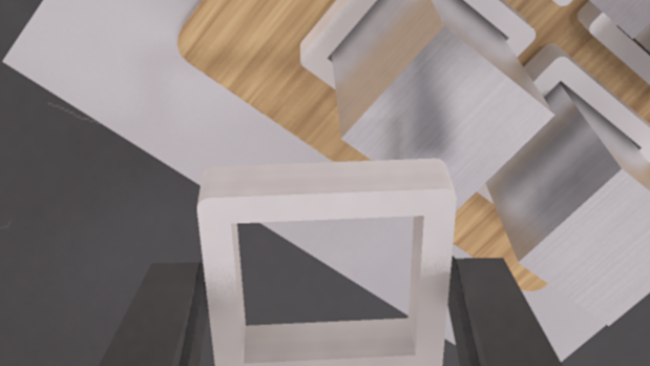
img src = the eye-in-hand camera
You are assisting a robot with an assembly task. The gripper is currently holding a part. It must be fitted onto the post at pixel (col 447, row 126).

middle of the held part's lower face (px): (326, 258)
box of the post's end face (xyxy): [341, 25, 554, 215]
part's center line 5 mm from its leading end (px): (328, 280)
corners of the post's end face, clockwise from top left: (444, 25), (554, 114), (451, 215), (341, 138)
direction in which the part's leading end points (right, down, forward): [-0.06, -0.49, 0.87]
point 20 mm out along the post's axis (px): (474, 195)
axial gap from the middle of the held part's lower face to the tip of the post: 15 mm
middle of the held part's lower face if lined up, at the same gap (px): (466, 176)
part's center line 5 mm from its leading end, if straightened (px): (327, 279)
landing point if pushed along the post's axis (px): (322, 202)
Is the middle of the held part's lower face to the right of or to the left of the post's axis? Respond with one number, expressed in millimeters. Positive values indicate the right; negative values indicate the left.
-22
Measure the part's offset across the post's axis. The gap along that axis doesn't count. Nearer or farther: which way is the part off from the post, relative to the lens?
Farther
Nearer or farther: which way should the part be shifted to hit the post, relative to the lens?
Nearer
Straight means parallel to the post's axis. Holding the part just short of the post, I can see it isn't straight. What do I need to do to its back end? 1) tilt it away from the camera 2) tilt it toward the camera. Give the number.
2
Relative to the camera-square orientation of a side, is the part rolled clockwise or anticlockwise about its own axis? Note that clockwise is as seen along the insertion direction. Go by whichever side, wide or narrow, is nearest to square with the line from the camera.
clockwise
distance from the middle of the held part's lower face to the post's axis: 24 mm
